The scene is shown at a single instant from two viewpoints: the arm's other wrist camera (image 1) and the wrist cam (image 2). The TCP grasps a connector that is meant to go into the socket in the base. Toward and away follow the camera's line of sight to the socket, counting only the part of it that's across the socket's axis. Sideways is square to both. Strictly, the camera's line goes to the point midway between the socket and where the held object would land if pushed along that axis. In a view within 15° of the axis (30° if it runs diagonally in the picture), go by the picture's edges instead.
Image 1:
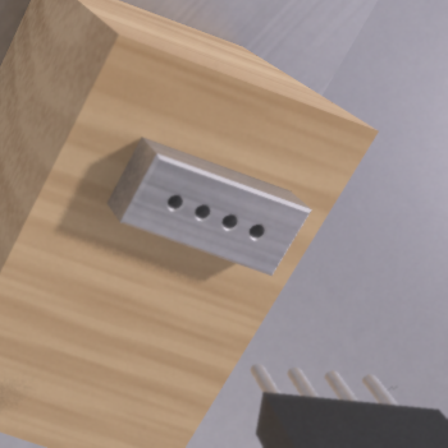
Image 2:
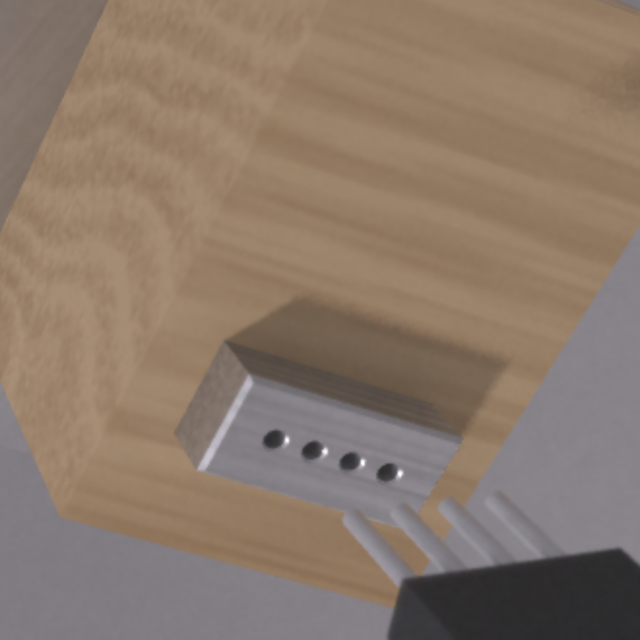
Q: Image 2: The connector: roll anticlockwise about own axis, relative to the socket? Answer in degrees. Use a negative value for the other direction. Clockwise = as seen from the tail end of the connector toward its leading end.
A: 19.3
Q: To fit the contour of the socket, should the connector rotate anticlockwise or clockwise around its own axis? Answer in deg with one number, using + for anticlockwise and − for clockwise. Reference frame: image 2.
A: -19.3
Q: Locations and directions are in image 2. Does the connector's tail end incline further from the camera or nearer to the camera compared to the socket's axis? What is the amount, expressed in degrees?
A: further, 7.1°
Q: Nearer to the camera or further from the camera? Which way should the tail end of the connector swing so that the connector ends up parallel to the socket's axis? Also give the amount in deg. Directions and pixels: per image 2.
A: nearer, 7.1°
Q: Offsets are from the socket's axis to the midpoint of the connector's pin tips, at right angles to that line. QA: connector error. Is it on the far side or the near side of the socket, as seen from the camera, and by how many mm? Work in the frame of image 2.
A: Near side, 8.9 mm
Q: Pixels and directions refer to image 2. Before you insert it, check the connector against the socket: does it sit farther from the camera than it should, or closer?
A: Closer
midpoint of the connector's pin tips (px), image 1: (313, 375)
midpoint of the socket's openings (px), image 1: (216, 217)
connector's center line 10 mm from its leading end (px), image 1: (356, 437)
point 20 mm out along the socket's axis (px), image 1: (304, 312)
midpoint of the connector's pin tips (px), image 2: (424, 508)
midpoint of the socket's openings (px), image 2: (333, 457)
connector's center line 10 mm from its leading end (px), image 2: (531, 620)
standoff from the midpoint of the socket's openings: 17.6 mm
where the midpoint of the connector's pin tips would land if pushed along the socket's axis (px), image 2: (304, 364)
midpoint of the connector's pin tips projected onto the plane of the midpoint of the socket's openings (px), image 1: (236, 284)
